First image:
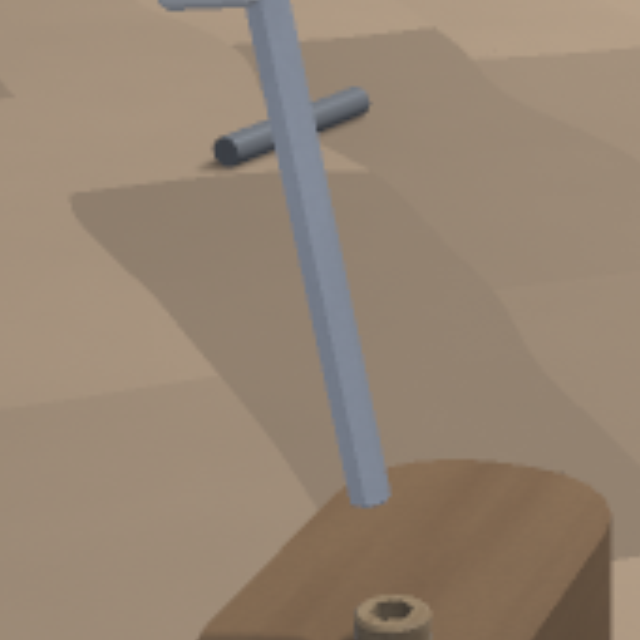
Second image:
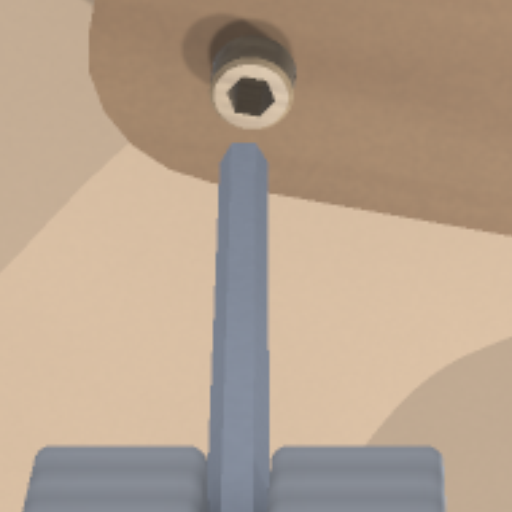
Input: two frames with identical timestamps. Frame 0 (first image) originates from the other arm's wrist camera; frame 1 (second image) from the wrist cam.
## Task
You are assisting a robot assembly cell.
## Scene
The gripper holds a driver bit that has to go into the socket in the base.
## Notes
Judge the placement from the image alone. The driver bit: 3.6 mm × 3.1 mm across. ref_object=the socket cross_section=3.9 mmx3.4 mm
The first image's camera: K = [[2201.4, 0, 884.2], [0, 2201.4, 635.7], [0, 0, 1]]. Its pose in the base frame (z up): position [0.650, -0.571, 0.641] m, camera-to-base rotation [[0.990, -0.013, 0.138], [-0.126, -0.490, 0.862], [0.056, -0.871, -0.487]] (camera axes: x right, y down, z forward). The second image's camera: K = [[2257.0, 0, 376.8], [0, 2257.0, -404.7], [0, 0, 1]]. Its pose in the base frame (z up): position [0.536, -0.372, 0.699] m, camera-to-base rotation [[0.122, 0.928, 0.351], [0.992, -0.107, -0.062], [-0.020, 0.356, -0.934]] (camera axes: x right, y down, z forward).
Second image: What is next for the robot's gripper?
Swing the driver bit's rear end 3° to the left and 9° away from the viewer, pivoting on its leading end. Turn it 11° clockwise, as seen from its rear end. Shift the driver bit 1.3 mm away from the viewer. Then guide it straight in.
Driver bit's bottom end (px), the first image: (371, 501)
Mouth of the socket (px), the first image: (391, 610)
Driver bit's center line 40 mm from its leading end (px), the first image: (272, 26)
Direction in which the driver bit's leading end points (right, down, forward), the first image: [0.09, 0.90, 0.42]
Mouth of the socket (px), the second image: (251, 96)
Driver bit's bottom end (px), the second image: (243, 161)
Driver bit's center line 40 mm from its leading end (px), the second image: (238, 479)
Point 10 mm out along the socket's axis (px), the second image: (241, 171)
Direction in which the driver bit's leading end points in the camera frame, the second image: [-0.05, -0.21, 0.98]
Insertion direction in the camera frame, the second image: [0.02, -0.36, 0.93]
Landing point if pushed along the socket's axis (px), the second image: (253, 83)
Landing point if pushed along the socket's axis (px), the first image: (378, 608)
